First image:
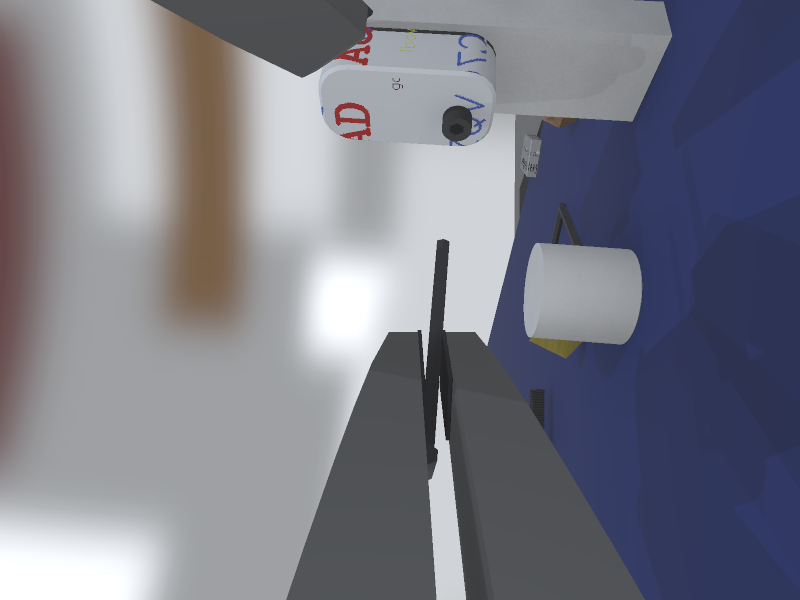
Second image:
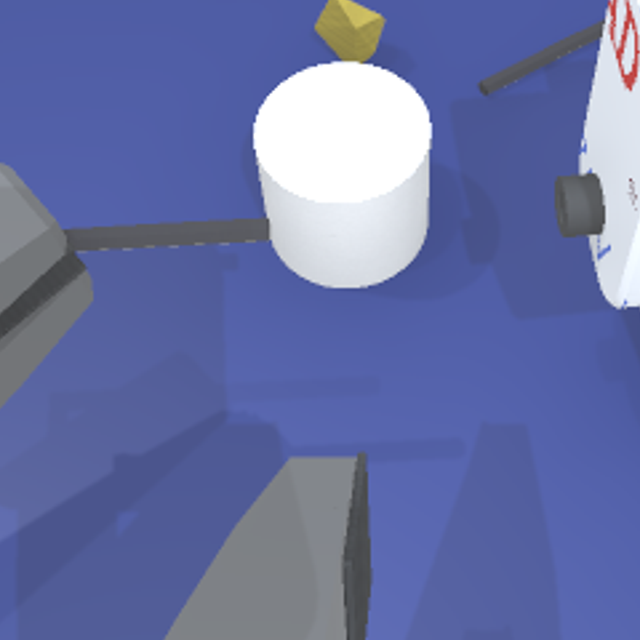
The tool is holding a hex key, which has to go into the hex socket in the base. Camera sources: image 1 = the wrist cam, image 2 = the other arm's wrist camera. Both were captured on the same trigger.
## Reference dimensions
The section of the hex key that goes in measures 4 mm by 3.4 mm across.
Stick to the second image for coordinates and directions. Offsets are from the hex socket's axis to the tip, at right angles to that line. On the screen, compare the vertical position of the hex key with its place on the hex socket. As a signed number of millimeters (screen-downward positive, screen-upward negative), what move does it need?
+1 mm

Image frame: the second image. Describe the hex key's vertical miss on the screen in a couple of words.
Too far up

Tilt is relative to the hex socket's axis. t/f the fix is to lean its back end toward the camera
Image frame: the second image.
true

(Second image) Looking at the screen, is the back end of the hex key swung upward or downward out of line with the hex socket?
upward

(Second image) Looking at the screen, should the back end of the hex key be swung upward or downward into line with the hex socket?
downward

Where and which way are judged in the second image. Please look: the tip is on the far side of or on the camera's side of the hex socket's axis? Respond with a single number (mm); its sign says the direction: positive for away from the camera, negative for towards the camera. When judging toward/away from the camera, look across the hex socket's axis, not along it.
-2

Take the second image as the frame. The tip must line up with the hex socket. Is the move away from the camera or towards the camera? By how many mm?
Away, 2 mm

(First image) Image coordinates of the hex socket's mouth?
[456, 130]

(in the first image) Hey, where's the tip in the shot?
[443, 242]

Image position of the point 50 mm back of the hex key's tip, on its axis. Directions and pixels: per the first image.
[428, 421]

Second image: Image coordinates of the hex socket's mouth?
[560, 207]

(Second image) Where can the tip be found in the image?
[269, 229]

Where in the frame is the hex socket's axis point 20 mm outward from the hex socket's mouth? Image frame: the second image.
[430, 220]

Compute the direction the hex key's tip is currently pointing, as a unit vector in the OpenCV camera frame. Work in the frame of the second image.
[1.00, -0.05, 0.08]

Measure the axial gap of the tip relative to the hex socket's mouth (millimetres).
44 mm

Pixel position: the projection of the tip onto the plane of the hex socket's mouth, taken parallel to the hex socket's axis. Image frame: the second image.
[562, 198]

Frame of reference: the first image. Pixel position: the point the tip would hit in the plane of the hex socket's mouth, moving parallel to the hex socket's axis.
[450, 130]

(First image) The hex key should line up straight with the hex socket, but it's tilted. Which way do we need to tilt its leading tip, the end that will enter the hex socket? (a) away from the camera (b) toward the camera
a
